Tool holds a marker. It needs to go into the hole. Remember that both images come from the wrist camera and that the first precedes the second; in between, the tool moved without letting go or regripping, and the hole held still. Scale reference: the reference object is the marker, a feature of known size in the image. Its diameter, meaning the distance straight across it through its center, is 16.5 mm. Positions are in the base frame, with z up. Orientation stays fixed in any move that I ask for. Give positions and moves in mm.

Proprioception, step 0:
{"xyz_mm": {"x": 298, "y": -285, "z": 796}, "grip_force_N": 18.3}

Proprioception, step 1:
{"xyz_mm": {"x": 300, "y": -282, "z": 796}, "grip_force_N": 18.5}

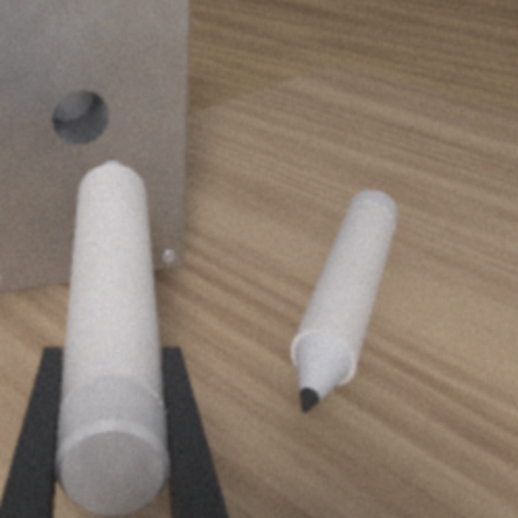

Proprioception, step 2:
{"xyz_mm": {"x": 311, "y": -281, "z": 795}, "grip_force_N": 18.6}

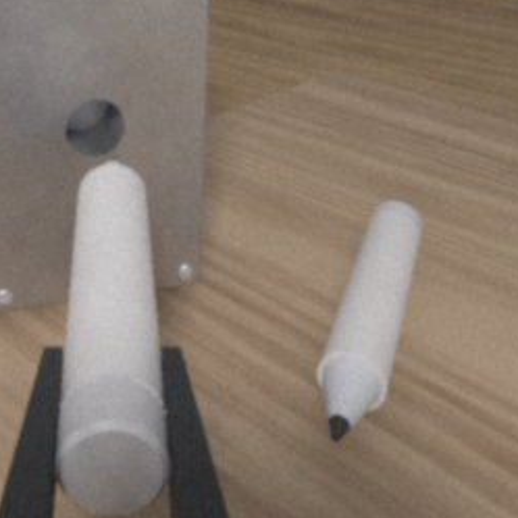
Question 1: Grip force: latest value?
18.6 N
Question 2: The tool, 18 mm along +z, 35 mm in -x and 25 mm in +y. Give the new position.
{"x": 276, "y": -256, "z": 813}
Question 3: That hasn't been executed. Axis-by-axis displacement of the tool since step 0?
{"x": 13, "y": 4, "z": -1}
